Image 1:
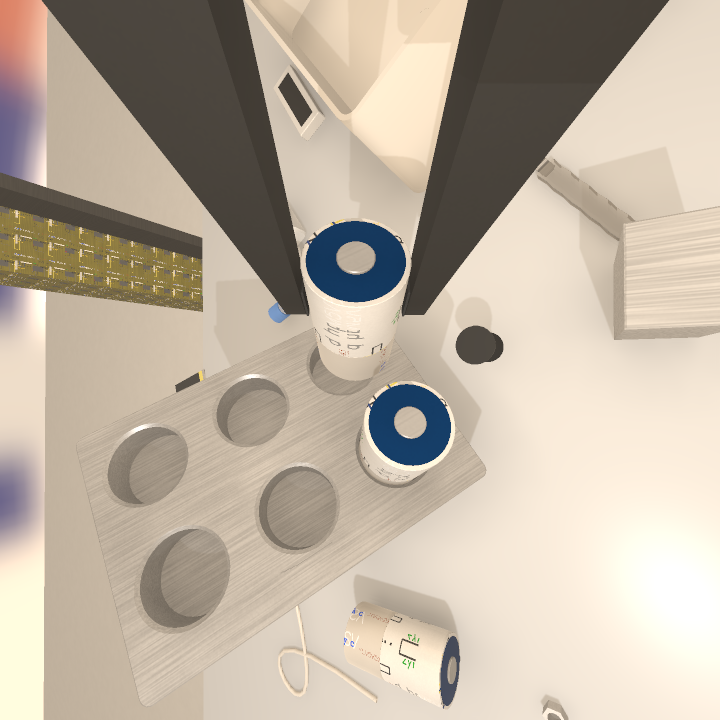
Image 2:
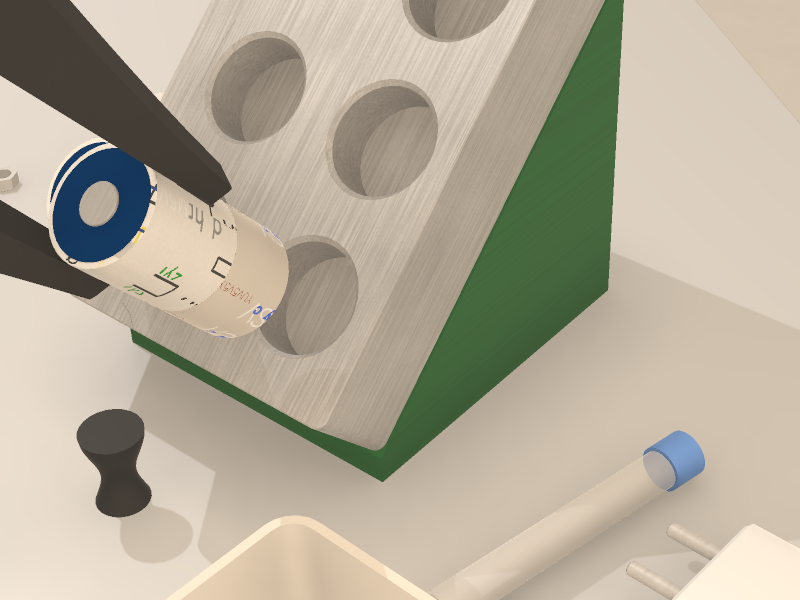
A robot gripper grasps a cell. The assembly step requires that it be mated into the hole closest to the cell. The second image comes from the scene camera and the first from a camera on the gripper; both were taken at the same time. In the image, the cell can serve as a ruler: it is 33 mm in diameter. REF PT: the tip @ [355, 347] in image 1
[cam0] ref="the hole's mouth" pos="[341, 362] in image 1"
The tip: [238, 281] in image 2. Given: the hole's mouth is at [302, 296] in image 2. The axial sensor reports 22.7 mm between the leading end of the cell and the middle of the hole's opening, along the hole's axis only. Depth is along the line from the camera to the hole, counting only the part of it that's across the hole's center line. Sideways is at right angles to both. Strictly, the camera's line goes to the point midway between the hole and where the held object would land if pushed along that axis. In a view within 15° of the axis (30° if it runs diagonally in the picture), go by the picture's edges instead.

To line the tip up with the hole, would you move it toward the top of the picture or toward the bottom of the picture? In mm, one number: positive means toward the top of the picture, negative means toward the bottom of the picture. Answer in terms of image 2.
+4.0
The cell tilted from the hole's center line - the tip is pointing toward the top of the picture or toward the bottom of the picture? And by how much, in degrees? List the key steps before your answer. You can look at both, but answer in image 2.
Tip at [238, 281]
50 mm back along its center line: [128, 219]
If it were straight, that would be at [127, 228]
The difference has a component of 7.7 px toward the top of the picture
At about 4.02 px/mm, that's 7.7 / 4.02 = 1.9 mm
Its rear end leans asin(1.9 / 50) = 2° that way, so its tip points toward the bottom of the picture
Answer: Down, 2°
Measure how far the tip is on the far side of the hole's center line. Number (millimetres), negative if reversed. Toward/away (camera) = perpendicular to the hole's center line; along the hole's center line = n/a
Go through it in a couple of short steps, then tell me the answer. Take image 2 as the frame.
Image 2: tip at [238, 281], hole at [302, 296]
Image 1: tip at [355, 347], hole at [341, 362]
Let g be the gap along the axis, d the offset away from image 2's camera, and s the offset downward in image 2
s ≈ 4.0 mm
In image 2 it looks 17.7 mm out along the axis: 0.57 g + 0.82 d - 0.01 s = 17.7
In image 1 it looks 6.8 mm out along the axis: 0.42 g - 0.79 d + 0.44 s = 6.8
Solving: g = 22.8 mm, d = 5.8 mm
Answer: +5.8
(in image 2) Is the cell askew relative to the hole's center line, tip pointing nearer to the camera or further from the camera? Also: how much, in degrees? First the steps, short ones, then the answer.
If it were straight, the cell would be seen about 37° from end-on
It's seen about 39° from end-on
Its rear end leans 39 - 37 = 2° further from the camera, so its tip points nearer to the camera
Answer: Nearer, 2°
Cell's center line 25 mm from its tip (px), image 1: [355, 320]
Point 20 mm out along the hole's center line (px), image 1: [341, 344]
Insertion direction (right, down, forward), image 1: [-0.04, 0.43, 0.90]
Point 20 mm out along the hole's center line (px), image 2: [265, 277]
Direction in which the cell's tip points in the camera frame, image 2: [0.46, 0.30, 0.83]
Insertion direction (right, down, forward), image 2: [0.46, 0.25, 0.85]
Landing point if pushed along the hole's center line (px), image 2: [281, 301]
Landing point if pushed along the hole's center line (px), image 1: [353, 367]
